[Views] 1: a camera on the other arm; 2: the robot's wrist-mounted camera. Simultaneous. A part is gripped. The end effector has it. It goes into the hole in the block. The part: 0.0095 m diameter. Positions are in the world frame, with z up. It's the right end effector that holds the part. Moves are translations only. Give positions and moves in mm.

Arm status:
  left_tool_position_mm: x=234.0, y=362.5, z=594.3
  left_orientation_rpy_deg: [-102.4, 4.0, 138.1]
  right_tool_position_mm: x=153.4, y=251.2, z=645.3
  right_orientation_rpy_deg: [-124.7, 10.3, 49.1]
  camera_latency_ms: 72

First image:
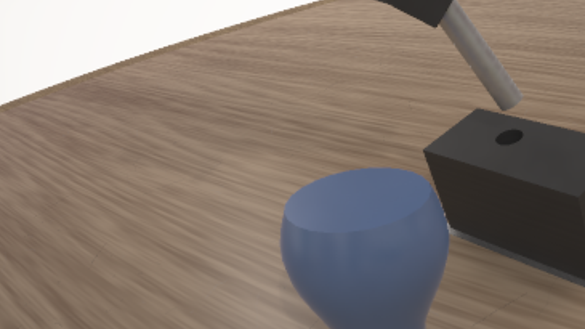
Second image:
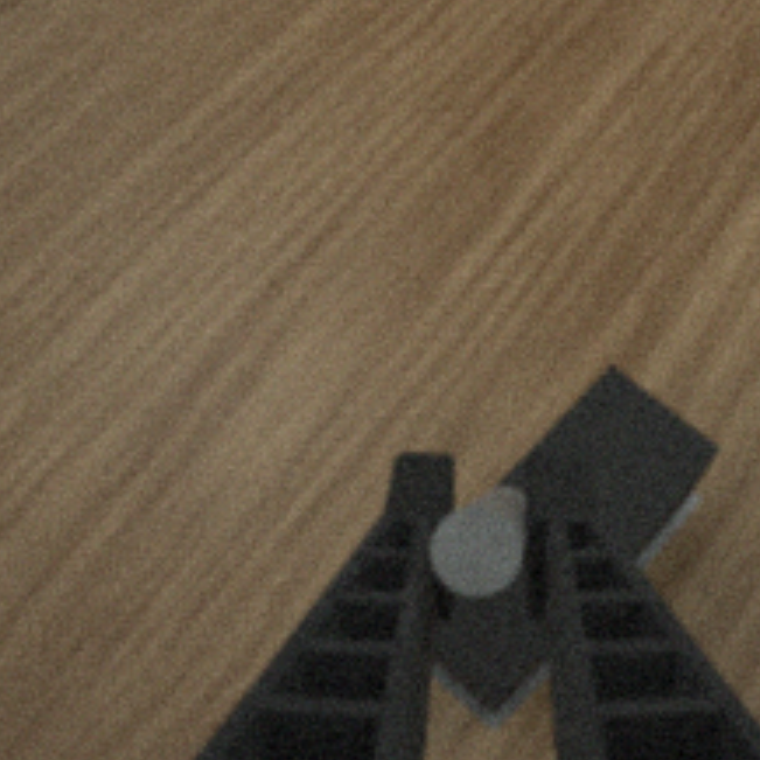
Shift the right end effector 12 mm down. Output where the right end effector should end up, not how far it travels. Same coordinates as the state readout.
x=153.4, y=251.2, z=633.3
